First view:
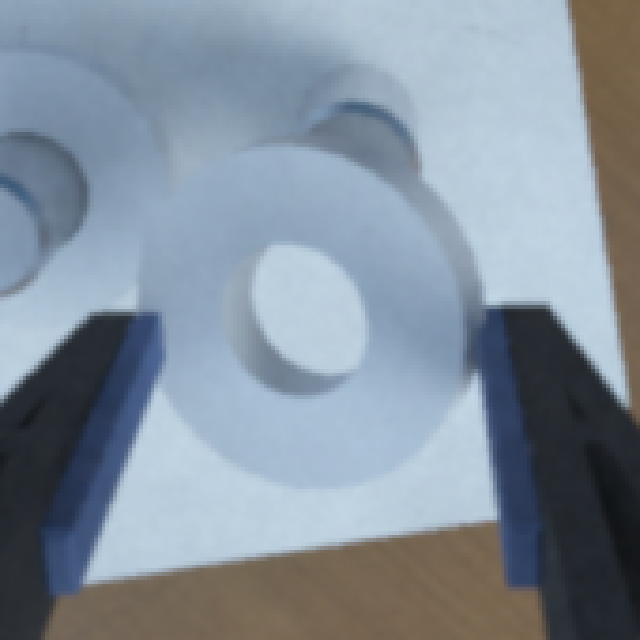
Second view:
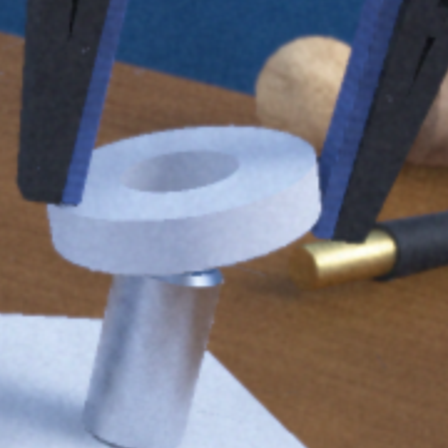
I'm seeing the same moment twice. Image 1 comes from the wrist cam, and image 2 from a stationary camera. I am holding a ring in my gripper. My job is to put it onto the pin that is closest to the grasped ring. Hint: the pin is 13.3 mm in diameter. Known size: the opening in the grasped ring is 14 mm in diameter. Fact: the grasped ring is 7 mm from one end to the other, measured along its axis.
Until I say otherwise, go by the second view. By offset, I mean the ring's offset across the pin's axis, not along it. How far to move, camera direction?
10.7 mm away from the camera.
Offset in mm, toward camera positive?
10.7 mm
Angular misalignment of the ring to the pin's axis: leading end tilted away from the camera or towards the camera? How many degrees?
5 deg away
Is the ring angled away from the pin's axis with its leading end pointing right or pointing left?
Right
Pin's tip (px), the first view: (351,171)
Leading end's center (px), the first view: (321,301)
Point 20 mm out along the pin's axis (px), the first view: (344,227)
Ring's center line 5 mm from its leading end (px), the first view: (299,316)
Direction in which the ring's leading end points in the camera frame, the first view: [0.38, -0.21, 0.90]
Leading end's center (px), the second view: (186,224)
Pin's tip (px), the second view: (172,258)
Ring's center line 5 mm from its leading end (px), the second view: (181,183)
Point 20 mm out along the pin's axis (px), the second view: (209,101)
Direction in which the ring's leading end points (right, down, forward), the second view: [0.13, 0.87, 0.47]
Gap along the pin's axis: 7.8 mm
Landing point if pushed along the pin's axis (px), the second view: (171,286)
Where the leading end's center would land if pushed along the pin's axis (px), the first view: (325,275)
